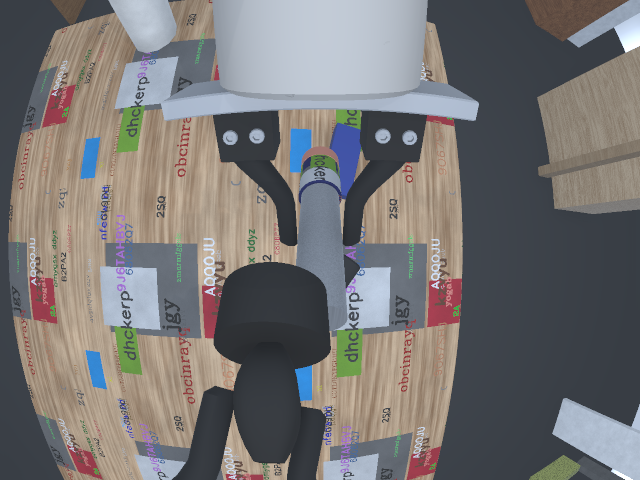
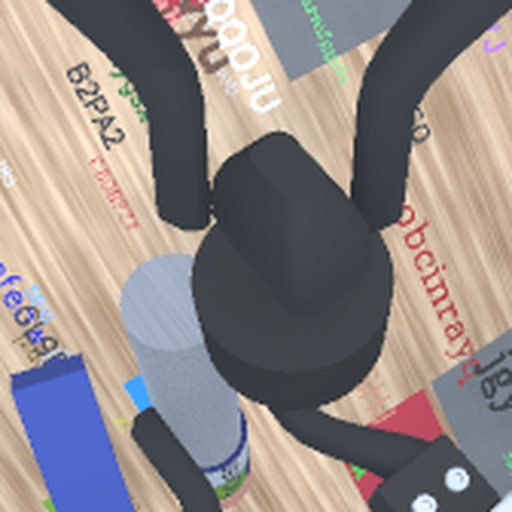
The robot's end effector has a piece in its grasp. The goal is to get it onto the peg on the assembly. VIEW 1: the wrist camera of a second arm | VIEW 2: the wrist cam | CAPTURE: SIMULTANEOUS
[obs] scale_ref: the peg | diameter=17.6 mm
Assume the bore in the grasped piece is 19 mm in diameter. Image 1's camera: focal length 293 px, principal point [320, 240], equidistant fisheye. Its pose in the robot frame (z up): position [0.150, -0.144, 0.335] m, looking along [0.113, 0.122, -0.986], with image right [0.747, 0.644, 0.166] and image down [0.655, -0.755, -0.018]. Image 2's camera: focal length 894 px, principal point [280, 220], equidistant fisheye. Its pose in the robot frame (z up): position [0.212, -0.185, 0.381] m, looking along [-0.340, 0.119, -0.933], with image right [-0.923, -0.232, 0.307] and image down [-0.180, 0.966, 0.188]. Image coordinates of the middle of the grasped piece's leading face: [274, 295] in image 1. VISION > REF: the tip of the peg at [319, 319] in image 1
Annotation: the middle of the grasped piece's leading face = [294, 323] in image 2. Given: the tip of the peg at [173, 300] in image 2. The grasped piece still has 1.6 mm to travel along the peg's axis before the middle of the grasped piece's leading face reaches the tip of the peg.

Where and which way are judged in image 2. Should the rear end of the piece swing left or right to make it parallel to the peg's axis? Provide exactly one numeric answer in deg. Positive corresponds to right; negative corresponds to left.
2
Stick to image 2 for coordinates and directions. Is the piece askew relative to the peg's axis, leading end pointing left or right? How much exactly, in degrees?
right, 2°
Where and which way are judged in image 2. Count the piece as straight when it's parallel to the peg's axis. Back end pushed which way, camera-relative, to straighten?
Away from the camera.
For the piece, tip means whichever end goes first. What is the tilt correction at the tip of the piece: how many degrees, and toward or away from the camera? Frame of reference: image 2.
2° toward the camera
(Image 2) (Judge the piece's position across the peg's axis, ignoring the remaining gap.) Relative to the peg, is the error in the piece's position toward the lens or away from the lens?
Toward the lens
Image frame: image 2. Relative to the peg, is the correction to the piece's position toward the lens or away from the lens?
Away from the lens
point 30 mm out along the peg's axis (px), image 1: [319, 412]
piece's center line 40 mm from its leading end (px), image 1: [269, 447]
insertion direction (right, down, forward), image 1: [0.00, -0.70, 0.71]
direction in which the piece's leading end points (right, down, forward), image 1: [-0.05, -0.70, 0.71]
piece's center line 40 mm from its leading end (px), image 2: [288, 183]
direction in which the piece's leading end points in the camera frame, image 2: [0.03, 0.51, 0.86]
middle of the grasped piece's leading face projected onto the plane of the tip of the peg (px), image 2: [294, 328]
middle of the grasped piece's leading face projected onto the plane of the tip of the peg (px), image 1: [275, 290]
